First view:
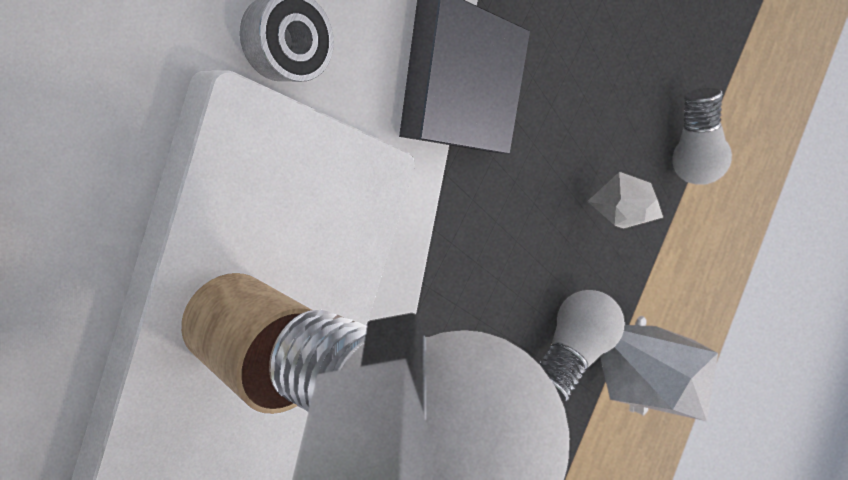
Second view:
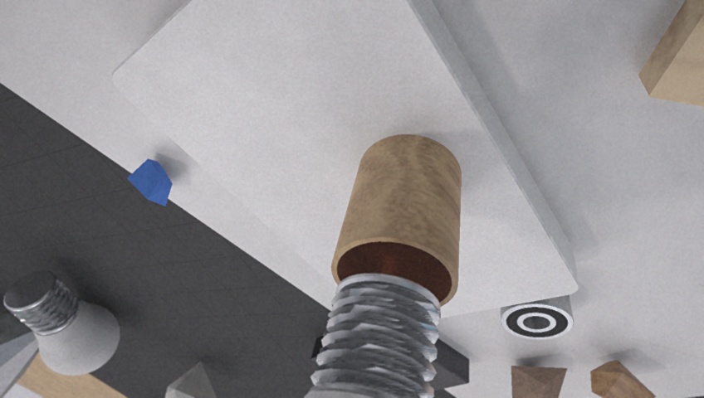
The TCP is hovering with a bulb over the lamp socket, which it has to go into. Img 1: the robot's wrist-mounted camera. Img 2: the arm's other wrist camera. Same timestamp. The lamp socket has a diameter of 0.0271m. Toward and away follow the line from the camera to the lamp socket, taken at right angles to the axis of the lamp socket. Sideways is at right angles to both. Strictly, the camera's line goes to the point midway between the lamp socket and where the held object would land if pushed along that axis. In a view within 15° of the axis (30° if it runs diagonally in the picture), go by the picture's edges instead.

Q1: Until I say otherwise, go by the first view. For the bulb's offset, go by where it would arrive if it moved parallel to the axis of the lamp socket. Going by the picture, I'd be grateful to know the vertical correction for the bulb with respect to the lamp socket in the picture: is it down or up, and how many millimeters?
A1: Down, 4.4 mm
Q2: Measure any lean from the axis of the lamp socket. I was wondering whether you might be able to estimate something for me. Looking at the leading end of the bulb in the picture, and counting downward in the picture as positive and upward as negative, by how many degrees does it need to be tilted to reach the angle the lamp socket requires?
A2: -5°
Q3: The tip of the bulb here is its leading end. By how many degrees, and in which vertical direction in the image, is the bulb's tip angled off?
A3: 5° down
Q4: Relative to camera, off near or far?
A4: Far
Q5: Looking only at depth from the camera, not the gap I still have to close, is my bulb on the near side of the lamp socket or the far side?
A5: It's on the far side.
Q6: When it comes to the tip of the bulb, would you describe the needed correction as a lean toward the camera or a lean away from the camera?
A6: Away
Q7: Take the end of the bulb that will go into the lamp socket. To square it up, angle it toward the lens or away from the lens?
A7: Away from the lens
